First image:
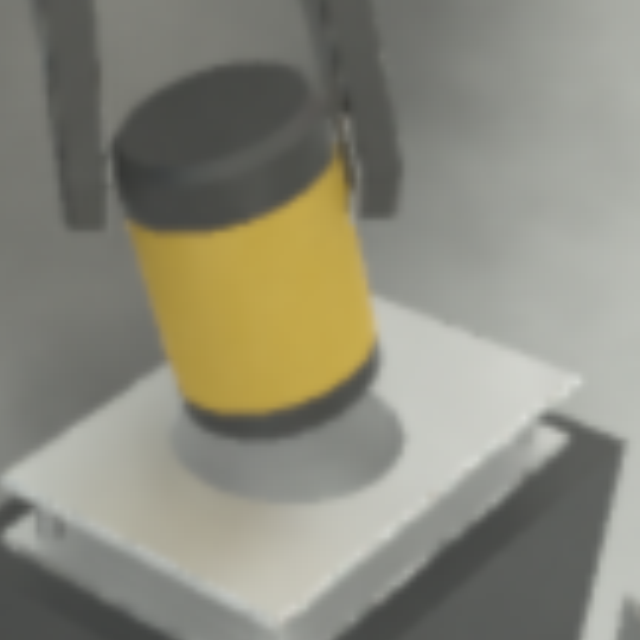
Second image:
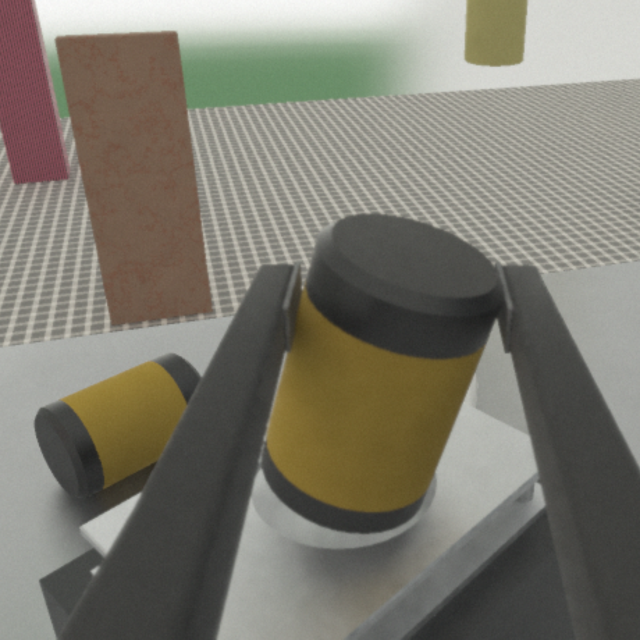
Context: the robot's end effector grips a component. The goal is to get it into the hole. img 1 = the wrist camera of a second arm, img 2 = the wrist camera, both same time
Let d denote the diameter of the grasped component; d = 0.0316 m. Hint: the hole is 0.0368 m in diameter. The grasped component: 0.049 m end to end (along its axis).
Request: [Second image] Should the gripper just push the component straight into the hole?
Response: No. Tilt the component's tail end 16° left, pivoting on its leading end. Move the component 5.4 mm to the far side. Then push it straight in.
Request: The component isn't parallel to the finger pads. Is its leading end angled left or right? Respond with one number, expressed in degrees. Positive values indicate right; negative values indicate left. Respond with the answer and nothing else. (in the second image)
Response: -16
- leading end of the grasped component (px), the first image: [283, 386]
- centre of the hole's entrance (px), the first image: [285, 432]
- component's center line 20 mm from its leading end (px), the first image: [255, 280]
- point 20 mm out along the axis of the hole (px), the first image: [294, 323]
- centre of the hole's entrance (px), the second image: [344, 479]
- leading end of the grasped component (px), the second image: [342, 477]
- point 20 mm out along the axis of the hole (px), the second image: [340, 396]
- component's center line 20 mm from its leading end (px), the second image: [369, 393]
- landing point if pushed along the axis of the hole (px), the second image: [343, 498]
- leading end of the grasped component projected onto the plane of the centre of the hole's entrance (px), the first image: [281, 412]
